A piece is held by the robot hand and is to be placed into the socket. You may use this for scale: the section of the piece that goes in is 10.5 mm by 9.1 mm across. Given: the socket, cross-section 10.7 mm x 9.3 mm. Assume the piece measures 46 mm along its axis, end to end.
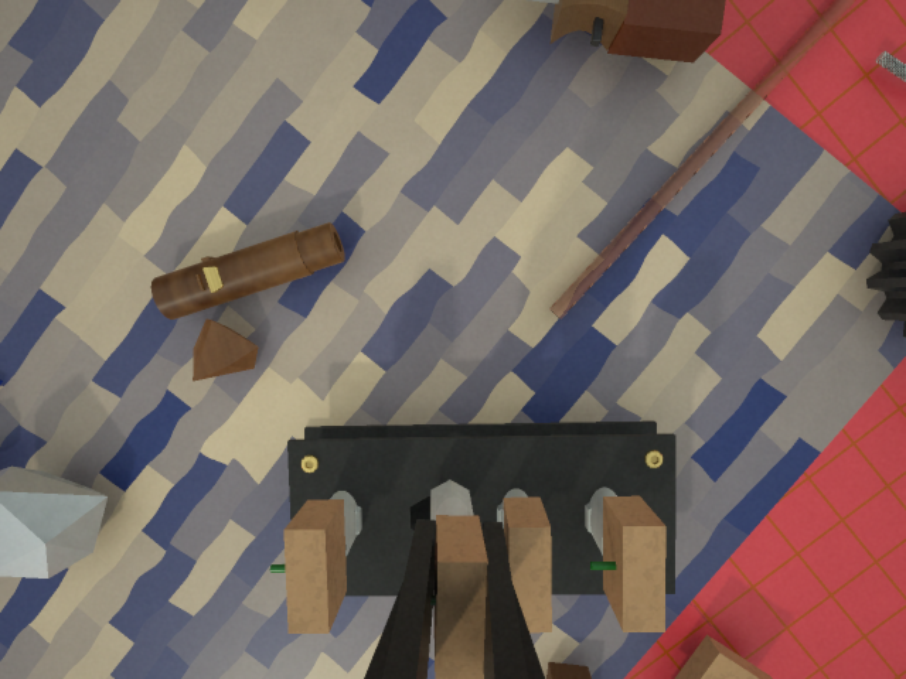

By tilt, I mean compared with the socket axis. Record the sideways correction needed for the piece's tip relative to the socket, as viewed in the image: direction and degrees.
Right, 5°
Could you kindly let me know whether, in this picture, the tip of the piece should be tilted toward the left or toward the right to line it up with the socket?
The tip should be tilted toward the right.
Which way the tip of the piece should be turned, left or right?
It should be turned to the right.
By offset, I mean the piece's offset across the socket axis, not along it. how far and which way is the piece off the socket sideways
4 mm right
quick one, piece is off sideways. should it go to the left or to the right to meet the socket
to the left
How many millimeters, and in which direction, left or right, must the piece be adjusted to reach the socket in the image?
4 mm, left
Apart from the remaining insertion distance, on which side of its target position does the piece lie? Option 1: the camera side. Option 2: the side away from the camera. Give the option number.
1
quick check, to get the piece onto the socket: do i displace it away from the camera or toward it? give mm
away from the camera, 6 mm
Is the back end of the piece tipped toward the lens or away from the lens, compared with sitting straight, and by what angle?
Away from the lens, 4°
